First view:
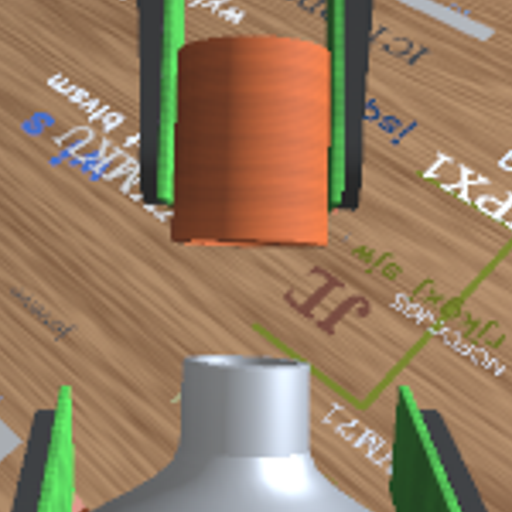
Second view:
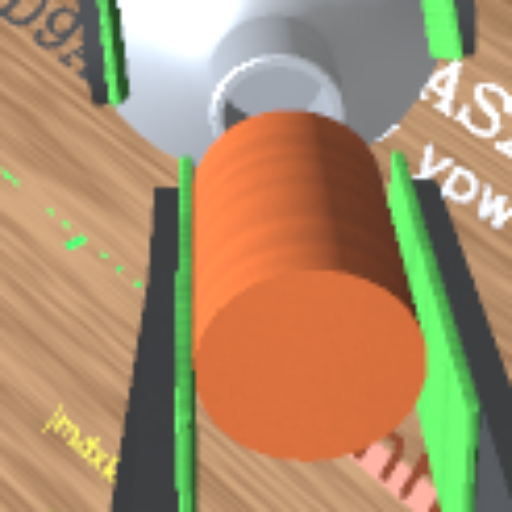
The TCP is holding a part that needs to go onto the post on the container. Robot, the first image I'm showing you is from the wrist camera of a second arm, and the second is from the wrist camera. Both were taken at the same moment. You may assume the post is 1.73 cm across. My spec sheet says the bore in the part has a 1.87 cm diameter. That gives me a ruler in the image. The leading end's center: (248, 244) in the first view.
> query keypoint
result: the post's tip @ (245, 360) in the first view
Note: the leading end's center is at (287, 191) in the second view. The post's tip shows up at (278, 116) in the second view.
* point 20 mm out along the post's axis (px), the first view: (249, 213)
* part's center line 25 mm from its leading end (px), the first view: (252, 67)
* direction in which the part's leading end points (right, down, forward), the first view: [-0.04, 0.99, -0.15]
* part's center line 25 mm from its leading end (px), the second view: (308, 352)
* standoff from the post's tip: 15.7 mm
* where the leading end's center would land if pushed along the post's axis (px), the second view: (278, 116)
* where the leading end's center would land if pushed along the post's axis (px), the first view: (245, 360)
